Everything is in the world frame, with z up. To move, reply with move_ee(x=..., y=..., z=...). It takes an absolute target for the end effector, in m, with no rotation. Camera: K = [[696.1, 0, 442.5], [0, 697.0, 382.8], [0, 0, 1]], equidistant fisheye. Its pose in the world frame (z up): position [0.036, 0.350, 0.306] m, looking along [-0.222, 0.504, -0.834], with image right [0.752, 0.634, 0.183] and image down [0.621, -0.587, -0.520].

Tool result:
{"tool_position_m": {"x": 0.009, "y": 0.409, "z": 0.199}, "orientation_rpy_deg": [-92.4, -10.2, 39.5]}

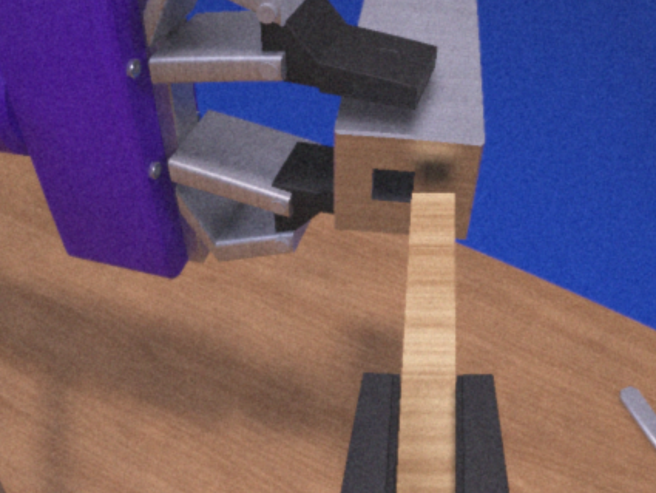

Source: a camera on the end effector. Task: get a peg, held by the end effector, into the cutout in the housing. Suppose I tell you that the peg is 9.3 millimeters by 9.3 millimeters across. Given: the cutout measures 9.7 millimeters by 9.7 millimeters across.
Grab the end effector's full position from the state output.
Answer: {"x": 0.009, "y": 0.409, "z": 0.199}

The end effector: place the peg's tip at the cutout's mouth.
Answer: move_ee(x=-0.002, y=0.408, z=0.198)

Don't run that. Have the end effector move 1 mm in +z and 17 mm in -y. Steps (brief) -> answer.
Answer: Now at {"x": 0.009, "y": 0.409, "z": 0.199}
Move by {"x": 0.000, "y": -0.017, "z": 0.001}
x: 0.009 + 0.000 = 0.009
y: 0.409 - 0.017 = 0.392
z: 0.199 + 0.001 = 0.200
So: move_ee(x=0.009, y=0.392, z=0.200)
